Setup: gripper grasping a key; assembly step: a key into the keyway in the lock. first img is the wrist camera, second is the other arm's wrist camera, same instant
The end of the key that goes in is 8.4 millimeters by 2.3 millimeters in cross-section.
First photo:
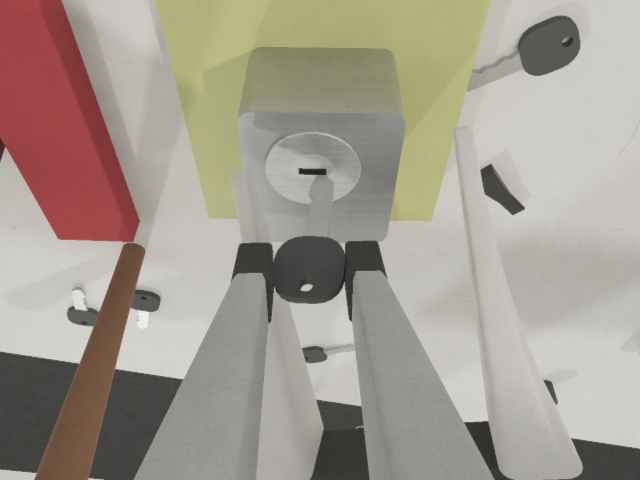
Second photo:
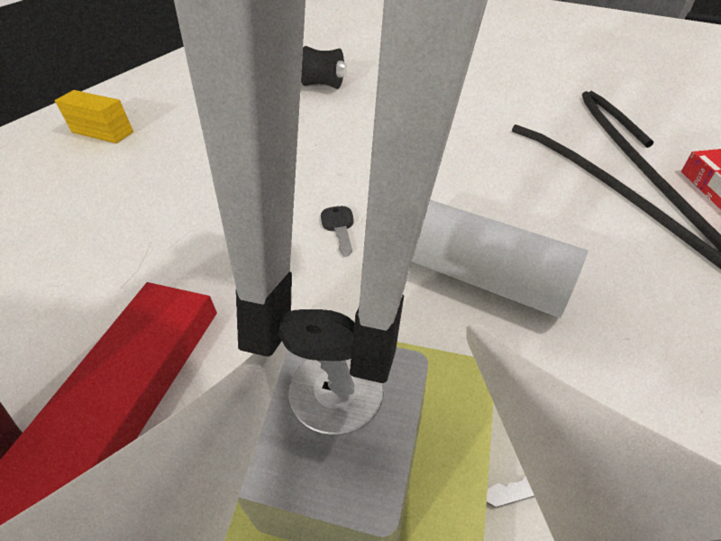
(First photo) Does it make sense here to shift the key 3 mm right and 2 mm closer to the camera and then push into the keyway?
No. That move goes the wrong way. Swing the key's tail end 5.3 deg right and 5.3 deg closer to the camera, pivoting on its leading end. Roll it 7.7 deg clockwise, as seen from its tail end. Shift the key 3 mm left and 2 mm closer to the camera. Then guide it straight in.
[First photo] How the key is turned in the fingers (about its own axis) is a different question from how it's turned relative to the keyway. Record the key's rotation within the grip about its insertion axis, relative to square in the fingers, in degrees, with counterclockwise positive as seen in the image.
+8.0°
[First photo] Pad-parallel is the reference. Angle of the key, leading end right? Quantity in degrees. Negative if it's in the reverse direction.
7.5
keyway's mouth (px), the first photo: [312, 171]
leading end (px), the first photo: [321, 177]
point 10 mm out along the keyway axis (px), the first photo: [311, 193]
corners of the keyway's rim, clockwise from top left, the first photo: [298, 168], [326, 168], [326, 174], [298, 174]
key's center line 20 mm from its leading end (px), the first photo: [314, 227]
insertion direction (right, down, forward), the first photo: [0.01, -0.77, 0.64]
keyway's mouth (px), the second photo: [336, 387]
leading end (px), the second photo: [343, 393]
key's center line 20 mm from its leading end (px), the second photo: [330, 363]
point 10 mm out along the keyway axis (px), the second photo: [333, 371]
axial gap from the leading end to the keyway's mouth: 1 mm
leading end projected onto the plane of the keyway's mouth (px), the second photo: [343, 394]
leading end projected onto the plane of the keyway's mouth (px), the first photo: [321, 175]
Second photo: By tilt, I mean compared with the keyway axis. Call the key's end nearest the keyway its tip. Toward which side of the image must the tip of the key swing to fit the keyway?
Left
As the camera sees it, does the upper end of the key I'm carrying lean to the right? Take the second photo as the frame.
No
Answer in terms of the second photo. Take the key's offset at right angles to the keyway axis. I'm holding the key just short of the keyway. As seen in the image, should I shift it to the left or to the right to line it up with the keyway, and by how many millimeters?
To the left, 2 mm
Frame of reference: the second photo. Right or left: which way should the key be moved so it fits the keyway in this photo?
left
